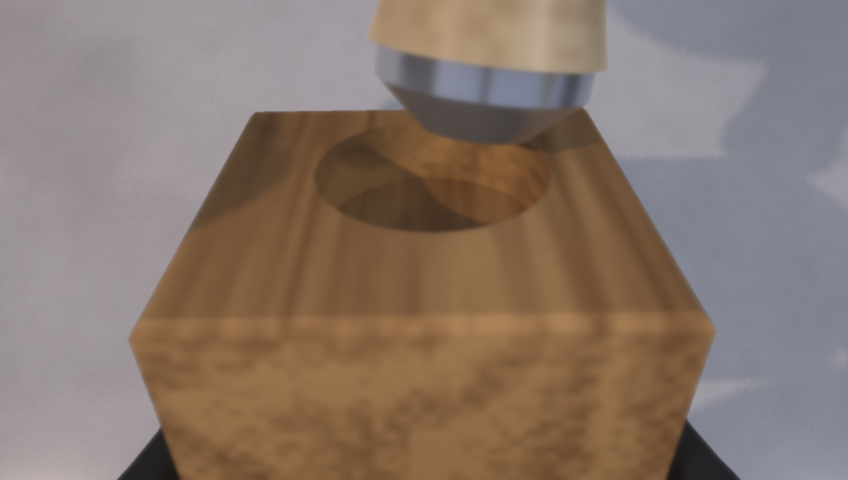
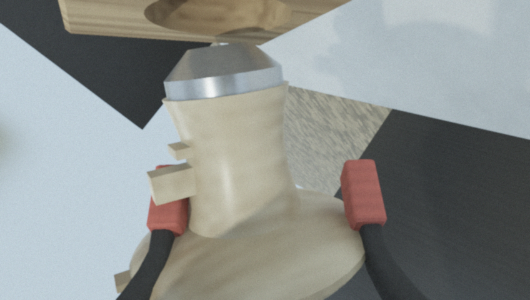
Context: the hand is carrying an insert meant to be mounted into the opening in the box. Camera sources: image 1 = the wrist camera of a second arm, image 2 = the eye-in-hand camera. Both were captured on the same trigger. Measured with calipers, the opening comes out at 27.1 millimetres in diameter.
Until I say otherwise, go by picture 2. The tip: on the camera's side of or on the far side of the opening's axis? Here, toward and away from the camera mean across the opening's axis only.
far side
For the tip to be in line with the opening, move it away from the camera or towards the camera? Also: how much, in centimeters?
0.5 cm towards
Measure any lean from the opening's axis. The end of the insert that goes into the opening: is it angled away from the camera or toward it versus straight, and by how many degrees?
Toward the camera, 10.1°
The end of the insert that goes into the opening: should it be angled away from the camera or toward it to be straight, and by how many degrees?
Away from the camera, 10.1°
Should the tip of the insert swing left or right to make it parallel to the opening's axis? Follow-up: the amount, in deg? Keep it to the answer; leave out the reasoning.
7.3° right
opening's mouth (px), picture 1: [432, 167]
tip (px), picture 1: [474, 129]
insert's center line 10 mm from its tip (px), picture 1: [487, 37]
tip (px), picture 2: [219, 46]
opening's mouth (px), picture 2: [220, 17]
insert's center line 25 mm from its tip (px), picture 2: [238, 165]
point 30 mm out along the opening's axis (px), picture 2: [225, 178]
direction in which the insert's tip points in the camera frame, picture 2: [-0.13, -0.96, -0.25]
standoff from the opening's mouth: 0.4 cm
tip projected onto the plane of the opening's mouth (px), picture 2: [218, 24]
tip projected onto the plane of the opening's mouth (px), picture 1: [472, 162]
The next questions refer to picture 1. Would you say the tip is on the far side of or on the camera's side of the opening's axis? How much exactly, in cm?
0.1 cm to the far side
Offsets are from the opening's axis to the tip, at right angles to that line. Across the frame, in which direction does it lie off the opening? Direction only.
right
